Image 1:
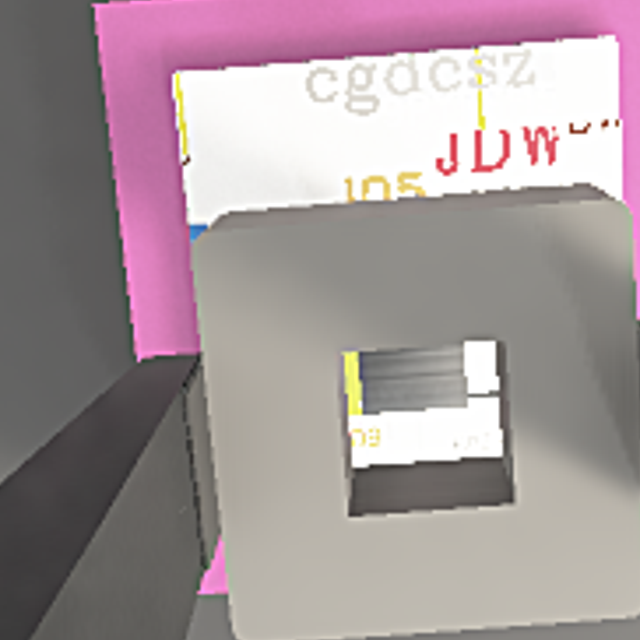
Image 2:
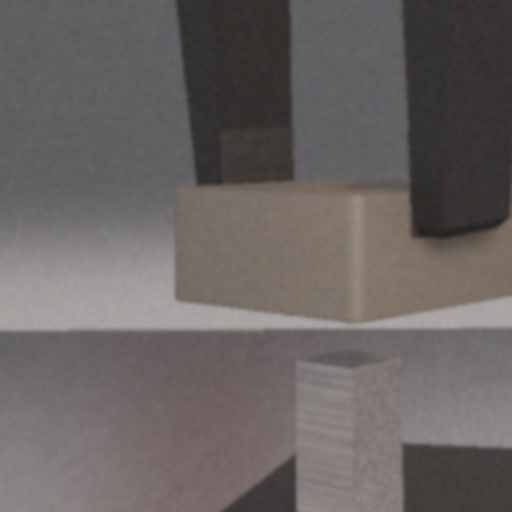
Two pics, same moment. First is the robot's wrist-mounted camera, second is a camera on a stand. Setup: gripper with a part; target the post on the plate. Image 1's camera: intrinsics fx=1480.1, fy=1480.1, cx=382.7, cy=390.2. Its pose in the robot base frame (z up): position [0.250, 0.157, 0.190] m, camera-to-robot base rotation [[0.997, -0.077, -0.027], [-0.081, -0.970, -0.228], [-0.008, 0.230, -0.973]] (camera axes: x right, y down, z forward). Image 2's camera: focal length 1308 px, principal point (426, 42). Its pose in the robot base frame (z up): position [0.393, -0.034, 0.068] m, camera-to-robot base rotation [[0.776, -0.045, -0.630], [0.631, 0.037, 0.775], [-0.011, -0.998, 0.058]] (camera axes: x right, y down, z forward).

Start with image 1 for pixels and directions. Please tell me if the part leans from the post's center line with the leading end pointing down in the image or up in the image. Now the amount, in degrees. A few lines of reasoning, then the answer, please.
Leading end at (422, 388)
10 mm back along its center line: (424, 410)
If it were straight, that would be at (423, 411)
The difference has a component of 0.8 px up in the image
At about 9.95 px/mm, that's 0.8 / 9.95 = 0.1 mm
Its rear end leans asin(0.1 / 10) = 1° that way, so its leading end points down in the image
Final answer: down, 1°

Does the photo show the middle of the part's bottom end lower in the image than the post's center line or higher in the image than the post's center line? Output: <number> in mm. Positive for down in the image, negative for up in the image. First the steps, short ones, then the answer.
Leading end at (422, 388), post at (411, 359)
Gap along the axis ≈ 10.0 mm
Pushed straight on, it lands at (420, 367)
Its miss has a component of 8.3 px down in the image
Scale that way ≈ 8.84 px/mm
Offset = 8.3 / 8.84 = 0.9 mm
Final answer: 0.9
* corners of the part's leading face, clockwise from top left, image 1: (211, 212), (604, 180), (622, 555), (251, 583)
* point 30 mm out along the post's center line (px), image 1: (415, 428)
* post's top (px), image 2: (349, 359)
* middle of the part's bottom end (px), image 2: (348, 297)
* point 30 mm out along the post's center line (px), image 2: (347, 171)
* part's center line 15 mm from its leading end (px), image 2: (348, 202)
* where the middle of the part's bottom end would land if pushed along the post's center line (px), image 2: (348, 360)

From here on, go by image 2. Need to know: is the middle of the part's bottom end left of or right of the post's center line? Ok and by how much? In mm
0.0 mm

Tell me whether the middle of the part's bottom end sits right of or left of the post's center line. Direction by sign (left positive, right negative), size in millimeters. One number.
0.0
